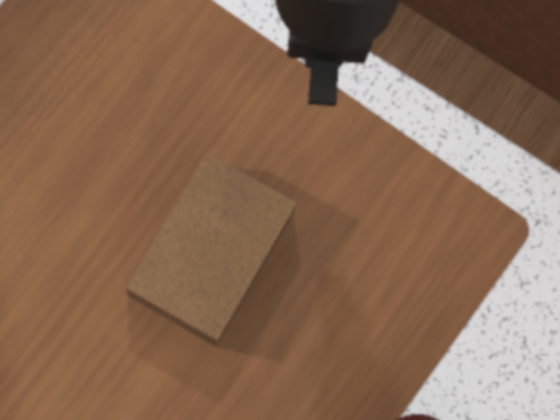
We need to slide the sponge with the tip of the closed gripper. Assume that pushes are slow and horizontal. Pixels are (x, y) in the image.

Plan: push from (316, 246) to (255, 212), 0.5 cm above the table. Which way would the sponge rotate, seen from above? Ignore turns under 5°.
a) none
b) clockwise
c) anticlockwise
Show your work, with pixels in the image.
In the image, it goes mostly left.
The center of mass is at (211, 250).
The push's line passes above the center of mass.
Pushing left, above the center of mass, turns it counterclockwise.
Answer: c
